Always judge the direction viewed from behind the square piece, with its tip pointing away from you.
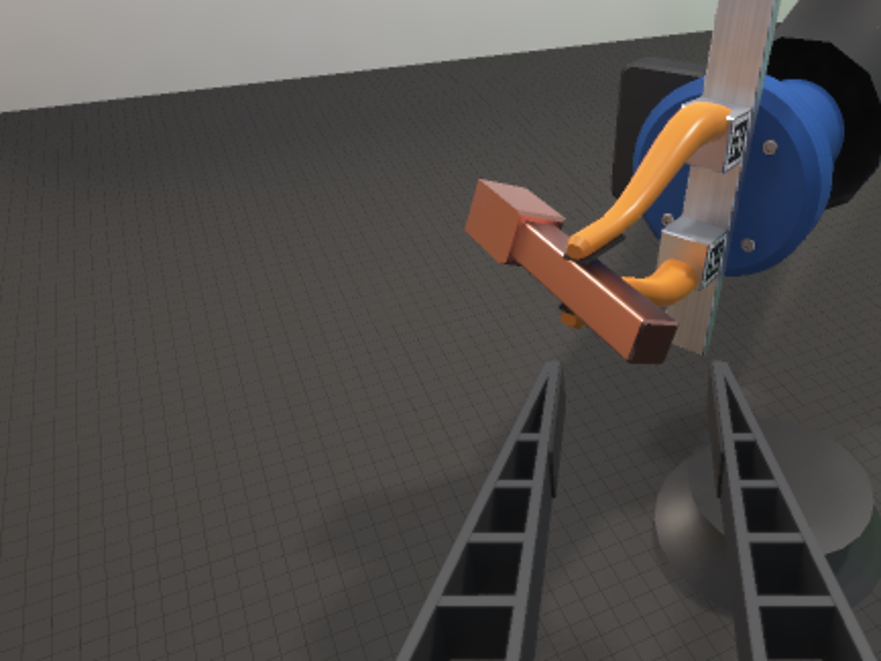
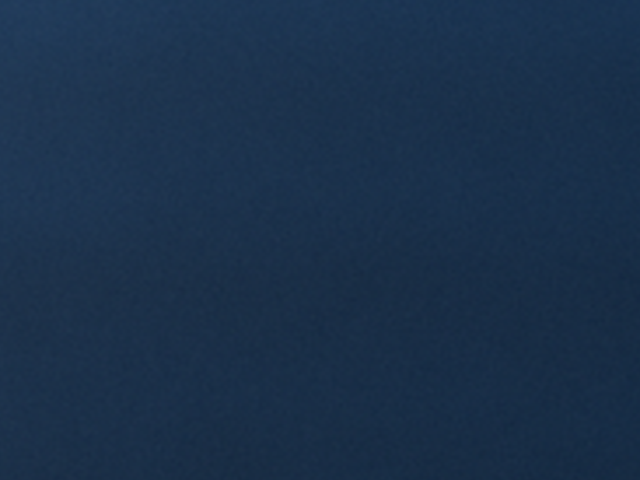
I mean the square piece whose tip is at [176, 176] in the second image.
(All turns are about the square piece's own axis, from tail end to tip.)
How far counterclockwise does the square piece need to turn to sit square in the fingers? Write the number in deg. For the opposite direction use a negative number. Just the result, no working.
-15.3
